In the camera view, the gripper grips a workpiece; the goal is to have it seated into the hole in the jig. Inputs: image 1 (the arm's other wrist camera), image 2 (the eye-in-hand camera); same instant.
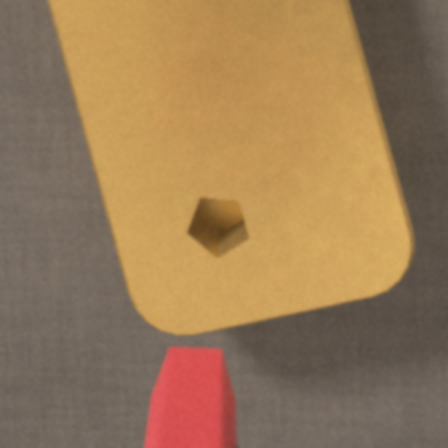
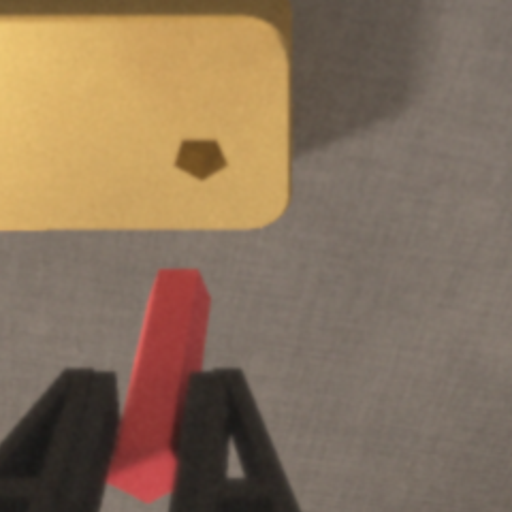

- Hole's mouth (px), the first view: (218, 225)
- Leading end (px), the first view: (194, 383)
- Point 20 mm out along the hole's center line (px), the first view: (199, 333)
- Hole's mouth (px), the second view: (200, 158)
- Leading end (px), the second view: (179, 290)
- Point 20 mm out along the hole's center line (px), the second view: (185, 254)
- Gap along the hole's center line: 26.4 mm
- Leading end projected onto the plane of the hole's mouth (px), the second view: (200, 157)
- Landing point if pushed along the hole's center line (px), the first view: (220, 225)
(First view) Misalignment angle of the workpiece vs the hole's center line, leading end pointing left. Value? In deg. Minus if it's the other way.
5
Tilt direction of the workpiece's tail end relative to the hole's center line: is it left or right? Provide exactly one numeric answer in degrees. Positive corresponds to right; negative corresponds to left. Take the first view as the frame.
5
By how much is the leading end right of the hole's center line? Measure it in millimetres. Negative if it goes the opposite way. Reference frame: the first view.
0.3
